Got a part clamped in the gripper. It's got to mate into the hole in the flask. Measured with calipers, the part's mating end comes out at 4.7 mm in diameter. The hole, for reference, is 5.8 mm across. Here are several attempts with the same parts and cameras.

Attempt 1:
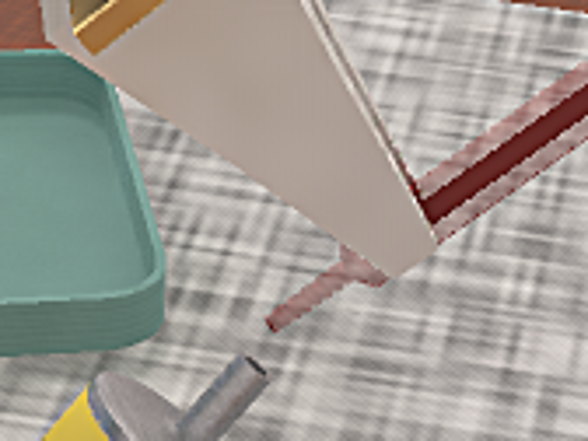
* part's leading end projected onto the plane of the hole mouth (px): [242, 356]

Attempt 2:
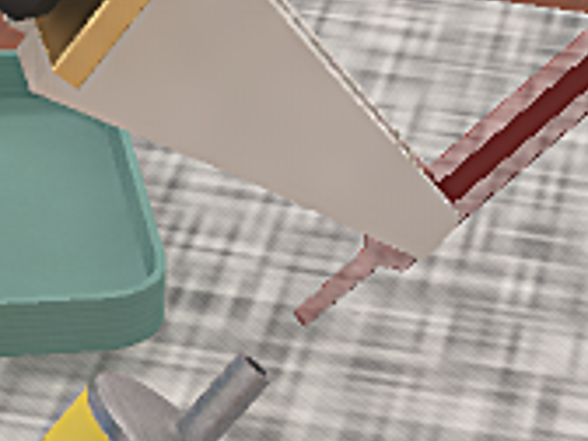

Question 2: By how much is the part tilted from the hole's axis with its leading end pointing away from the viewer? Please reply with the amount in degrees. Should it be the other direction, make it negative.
-4
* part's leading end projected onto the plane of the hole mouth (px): [256, 366]

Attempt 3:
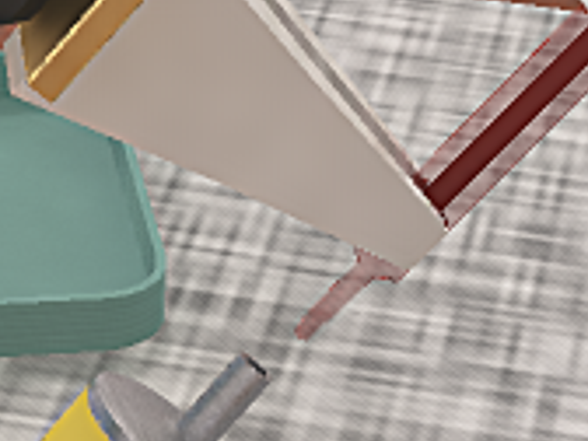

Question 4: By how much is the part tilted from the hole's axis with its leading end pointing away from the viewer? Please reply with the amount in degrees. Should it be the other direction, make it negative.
5
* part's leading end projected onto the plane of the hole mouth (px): [264, 374]
